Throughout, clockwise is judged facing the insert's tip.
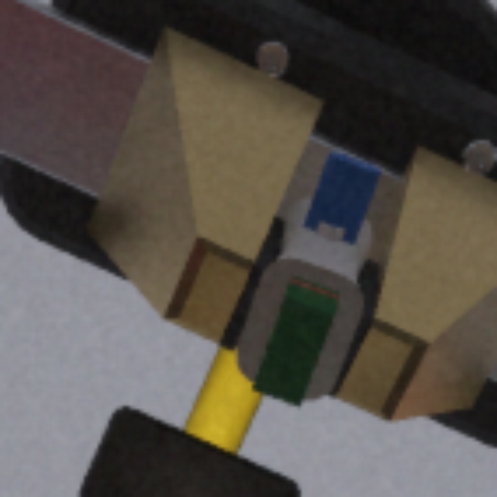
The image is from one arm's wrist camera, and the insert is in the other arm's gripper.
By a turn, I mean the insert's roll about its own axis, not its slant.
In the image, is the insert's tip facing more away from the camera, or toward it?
Toward

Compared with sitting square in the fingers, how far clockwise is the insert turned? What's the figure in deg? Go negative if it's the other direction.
-5
